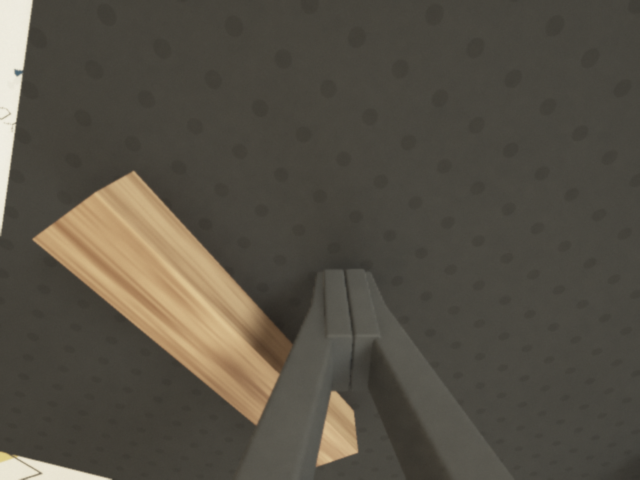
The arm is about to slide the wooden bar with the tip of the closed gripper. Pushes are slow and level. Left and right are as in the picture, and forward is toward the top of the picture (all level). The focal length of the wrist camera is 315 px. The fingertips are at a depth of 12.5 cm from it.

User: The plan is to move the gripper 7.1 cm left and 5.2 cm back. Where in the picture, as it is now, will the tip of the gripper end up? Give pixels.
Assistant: (189, 383)

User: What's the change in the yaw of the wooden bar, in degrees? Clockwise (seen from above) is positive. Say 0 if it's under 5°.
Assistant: 32
